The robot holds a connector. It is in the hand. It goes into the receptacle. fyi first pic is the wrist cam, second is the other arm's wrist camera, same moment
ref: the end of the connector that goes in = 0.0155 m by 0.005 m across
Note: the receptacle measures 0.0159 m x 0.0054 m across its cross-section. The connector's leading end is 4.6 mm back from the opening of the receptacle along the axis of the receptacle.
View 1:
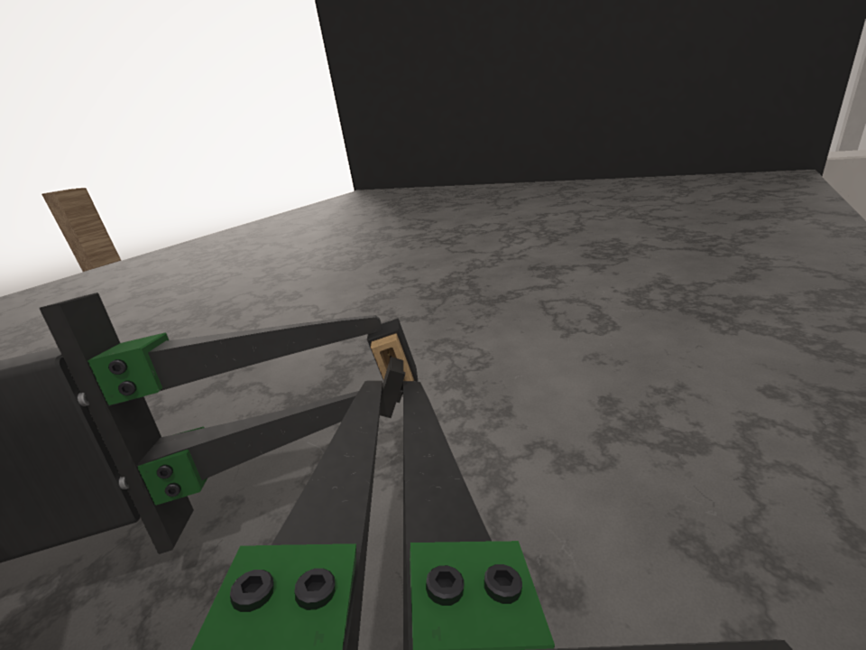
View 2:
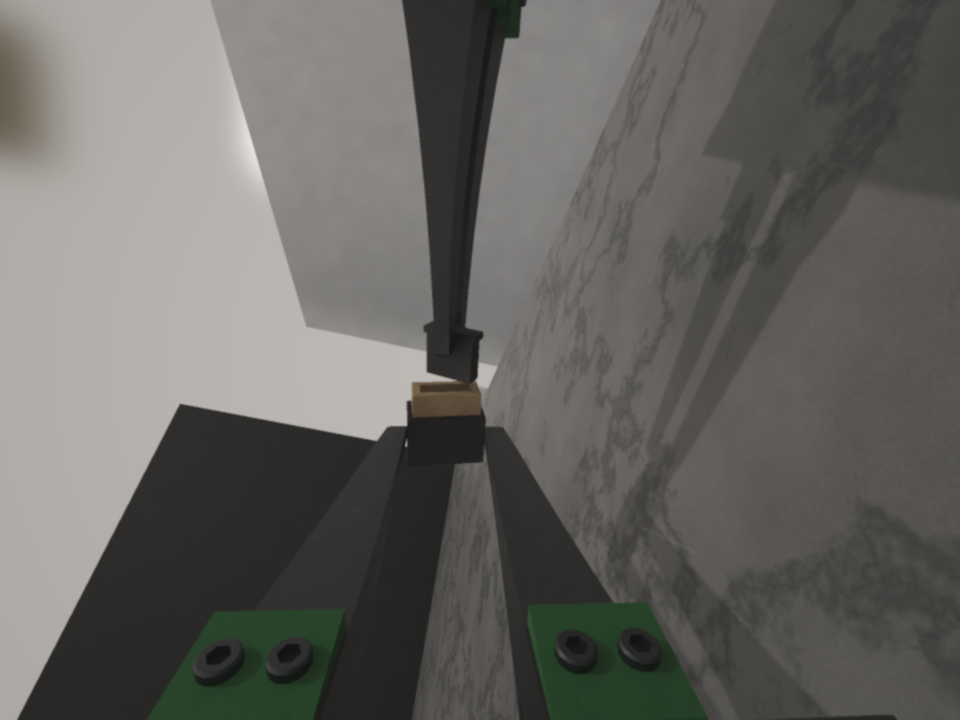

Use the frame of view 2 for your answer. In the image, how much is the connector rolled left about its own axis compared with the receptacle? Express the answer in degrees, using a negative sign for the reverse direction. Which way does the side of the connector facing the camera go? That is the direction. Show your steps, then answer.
Across its leading end, its midline runs from x=430, y=369 to x=474, y=381
Matched to the receptacle, that would run from x=426, y=376 to x=476, y=375
So it's rolled about 36° left
Answer: +36

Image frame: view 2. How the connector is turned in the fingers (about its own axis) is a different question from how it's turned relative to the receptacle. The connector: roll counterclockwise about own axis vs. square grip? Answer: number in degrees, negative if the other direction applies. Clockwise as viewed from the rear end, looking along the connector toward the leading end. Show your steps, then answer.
Across its leading end, its midline runs from x=430, y=369 to x=474, y=381
Square in the fingers, that would run from x=427, y=372 to x=476, y=379
So it's rolled about 15° clockwise
Answer: -15

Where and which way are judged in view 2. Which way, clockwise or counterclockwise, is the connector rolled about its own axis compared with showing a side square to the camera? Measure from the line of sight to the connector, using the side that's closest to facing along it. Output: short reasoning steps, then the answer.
Across its leading end, its midline runs from x=430, y=369 to x=474, y=381
Square to the camera, that would run from x=426, y=374 to x=477, y=376
So it's rolled about 29° clockwise
Answer: Clockwise

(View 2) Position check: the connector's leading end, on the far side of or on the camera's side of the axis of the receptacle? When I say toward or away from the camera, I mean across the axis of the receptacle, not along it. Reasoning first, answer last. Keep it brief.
View 2: leading end at x=451, y=375, receptacle at x=445, y=387
View 1: leading end at x=391, y=376, receptacle at x=393, y=367
Let g be the gap along the axis, d the offset away from view 2's camera, and s the offset to the right in view 2
s ≈ 1.7 mm
In view 2 it looks 3.7 mm out along the axis: 0.9 g + 0.43 d = 3.7
In view 1 it looks -0.5 mm across the axis (right is positive): 0.97 d + 0.23 s = -0.5
Solving: g = 4.5 mm, d = -0.9 mm
Answer: Camera's side
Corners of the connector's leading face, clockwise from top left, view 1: x=390, y=356, x=403, y=359, x=392, y=396, x=379, y=393
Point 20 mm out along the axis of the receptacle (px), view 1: x=392, y=389
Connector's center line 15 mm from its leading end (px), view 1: x=390, y=394
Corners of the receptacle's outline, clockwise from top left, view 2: x=419, y=384, x=469, y=383, x=472, y=391, x=420, y=392
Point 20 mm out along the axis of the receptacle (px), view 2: x=447, y=326
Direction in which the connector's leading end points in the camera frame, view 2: [-0.05, 0.92, 0.39]
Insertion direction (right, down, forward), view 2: [-0.05, 0.93, 0.37]
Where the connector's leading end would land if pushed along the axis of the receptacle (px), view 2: x=451, y=389
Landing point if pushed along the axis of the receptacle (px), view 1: x=391, y=372

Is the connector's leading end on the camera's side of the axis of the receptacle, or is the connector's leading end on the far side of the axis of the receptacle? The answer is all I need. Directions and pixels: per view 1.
Far side

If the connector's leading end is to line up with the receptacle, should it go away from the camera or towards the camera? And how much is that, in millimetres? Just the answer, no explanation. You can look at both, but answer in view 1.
Towards, 1.9 mm
